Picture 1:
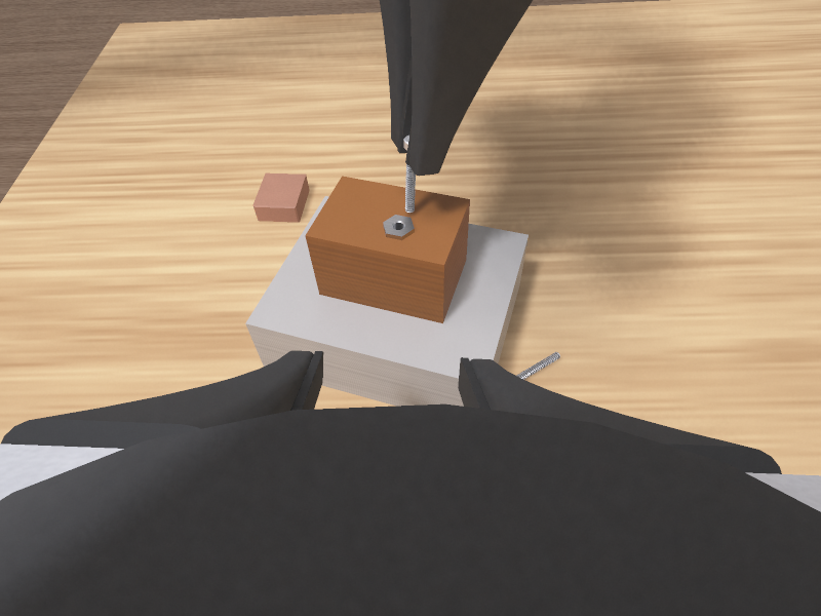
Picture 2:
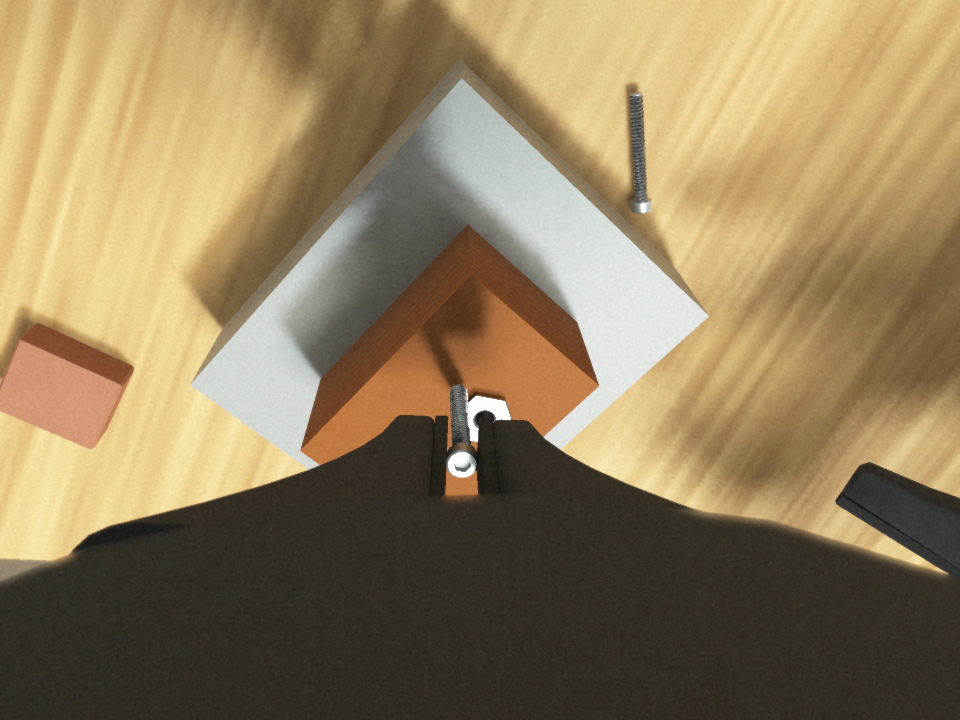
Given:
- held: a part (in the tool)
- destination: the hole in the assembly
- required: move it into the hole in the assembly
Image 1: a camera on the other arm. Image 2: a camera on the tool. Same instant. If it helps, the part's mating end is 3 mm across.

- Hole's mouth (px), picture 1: x=398, y=225
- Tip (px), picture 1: x=409, y=210
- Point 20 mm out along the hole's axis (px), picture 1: x=395, y=172
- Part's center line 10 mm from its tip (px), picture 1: x=410, y=184
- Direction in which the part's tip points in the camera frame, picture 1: [-0.02, 0.63, 0.78]
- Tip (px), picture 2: x=458, y=391
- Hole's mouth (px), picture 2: x=484, y=420
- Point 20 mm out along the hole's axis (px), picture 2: x=490, y=485
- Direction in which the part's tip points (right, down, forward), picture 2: [-0.04, -0.38, 0.93]
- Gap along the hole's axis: 0.2 mm
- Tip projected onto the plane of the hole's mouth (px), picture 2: x=458, y=390
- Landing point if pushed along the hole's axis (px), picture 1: x=409, y=210
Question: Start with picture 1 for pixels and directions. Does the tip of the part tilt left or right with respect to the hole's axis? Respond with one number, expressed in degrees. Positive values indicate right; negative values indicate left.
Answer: -4
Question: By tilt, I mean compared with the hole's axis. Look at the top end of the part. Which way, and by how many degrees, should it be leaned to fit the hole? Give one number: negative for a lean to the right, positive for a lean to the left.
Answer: +4°
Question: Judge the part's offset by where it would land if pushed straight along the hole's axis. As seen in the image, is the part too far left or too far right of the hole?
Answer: Too far right
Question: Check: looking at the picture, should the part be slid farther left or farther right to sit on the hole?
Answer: Farther left
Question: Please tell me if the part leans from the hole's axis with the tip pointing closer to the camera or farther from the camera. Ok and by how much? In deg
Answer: 1° closer
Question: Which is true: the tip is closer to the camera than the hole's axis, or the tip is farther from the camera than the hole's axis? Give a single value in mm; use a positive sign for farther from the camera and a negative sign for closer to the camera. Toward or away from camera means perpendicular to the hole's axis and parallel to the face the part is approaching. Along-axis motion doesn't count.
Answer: 6.5
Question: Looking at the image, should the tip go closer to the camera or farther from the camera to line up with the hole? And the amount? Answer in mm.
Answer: 6.5 mm closer
